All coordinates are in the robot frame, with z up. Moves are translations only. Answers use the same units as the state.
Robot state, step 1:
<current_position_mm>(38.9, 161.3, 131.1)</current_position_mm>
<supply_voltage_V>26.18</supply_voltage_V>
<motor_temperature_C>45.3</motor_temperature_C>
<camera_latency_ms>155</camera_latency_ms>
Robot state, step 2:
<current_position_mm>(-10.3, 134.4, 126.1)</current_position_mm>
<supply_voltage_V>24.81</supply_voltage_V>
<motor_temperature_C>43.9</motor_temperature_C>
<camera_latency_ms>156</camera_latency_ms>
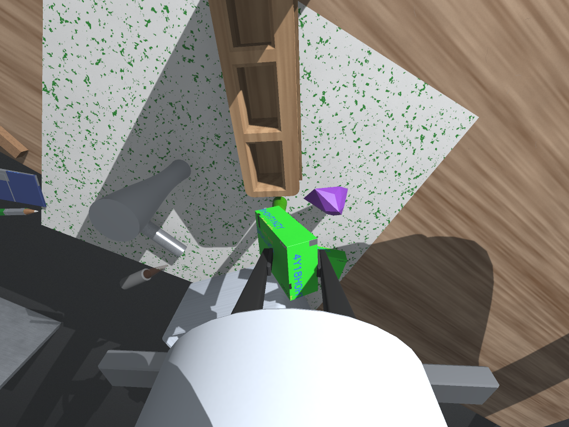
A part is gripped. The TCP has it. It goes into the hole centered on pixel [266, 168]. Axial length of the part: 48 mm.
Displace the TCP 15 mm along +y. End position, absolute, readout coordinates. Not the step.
(-10.3, 149.4, 126.1)

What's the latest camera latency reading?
156 ms
